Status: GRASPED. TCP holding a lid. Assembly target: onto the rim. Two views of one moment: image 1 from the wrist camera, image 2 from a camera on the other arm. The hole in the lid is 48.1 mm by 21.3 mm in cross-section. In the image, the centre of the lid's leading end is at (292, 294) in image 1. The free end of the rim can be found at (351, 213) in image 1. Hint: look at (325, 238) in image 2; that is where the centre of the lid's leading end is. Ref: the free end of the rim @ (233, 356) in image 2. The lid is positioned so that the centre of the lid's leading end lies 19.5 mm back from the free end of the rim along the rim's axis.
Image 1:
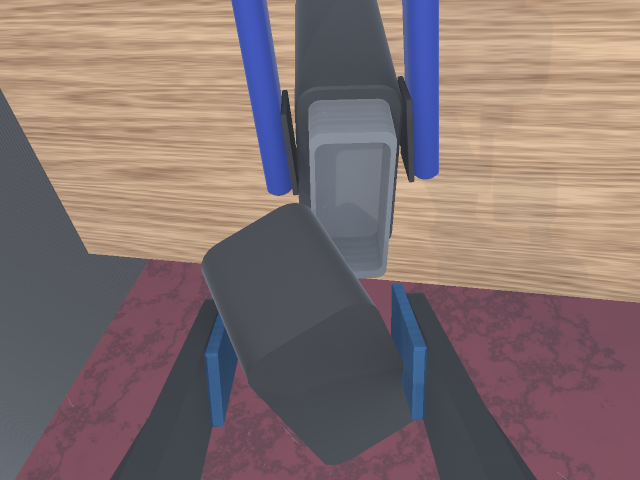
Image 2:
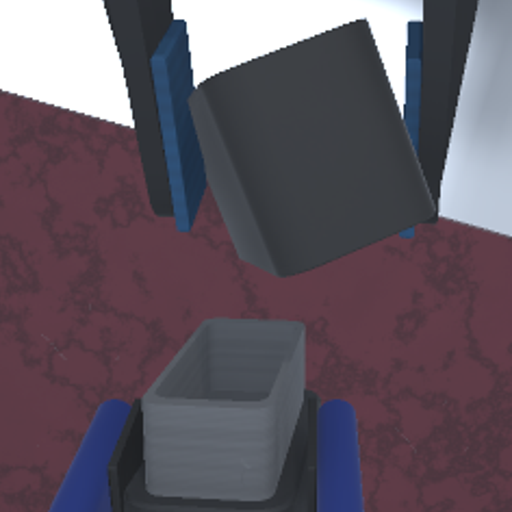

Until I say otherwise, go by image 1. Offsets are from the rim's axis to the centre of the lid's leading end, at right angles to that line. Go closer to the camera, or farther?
Closer.

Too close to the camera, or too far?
Too far.

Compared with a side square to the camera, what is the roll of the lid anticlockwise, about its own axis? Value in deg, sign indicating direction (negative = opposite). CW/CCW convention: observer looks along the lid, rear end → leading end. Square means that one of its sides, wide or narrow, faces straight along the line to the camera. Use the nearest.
3

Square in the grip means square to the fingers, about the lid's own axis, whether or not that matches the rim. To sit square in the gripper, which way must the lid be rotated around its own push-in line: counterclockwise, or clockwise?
It must be rotated clockwise, by 19 degrees.

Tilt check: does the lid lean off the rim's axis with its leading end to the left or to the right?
Left

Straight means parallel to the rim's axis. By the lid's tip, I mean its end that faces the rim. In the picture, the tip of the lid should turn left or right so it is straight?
right

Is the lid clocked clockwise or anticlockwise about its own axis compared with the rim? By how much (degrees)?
20° anticlockwise

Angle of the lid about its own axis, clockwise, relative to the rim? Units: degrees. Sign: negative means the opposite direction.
-20

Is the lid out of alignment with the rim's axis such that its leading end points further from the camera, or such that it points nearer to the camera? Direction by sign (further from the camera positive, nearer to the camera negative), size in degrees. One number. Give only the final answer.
-2

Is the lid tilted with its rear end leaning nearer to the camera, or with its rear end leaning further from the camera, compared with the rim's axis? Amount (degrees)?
2° further
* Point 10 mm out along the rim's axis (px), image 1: (354, 240)
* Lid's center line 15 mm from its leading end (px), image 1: (318, 341)
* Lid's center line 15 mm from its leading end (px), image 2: (294, 156)
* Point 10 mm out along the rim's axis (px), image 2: (233, 300)
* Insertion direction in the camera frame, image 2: [-0.01, 0.96, 0.27]
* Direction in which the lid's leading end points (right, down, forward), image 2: [0.36, 0.91, 0.20]
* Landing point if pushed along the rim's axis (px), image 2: (324, 345)
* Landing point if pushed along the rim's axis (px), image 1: (292, 238)

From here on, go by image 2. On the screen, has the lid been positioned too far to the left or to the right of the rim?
It has been positioned too far to the right.

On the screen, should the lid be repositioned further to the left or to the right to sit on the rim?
It should be repositioned further to the left.

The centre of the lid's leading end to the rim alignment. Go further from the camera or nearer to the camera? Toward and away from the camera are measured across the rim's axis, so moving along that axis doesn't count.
Nearer

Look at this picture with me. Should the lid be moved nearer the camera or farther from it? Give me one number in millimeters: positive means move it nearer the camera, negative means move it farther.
+5.9 mm
